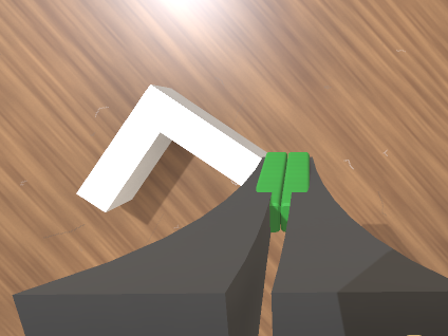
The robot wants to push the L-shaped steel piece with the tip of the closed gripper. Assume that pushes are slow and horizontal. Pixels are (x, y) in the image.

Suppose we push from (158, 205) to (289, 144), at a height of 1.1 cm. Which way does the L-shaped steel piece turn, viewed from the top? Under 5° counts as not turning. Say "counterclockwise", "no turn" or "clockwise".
counterclockwise
